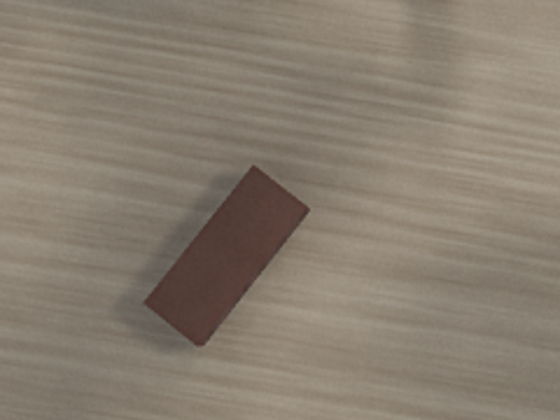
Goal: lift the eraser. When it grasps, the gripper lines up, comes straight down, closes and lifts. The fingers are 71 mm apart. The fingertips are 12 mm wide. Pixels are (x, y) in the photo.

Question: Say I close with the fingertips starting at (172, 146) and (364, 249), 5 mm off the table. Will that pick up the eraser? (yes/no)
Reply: yes
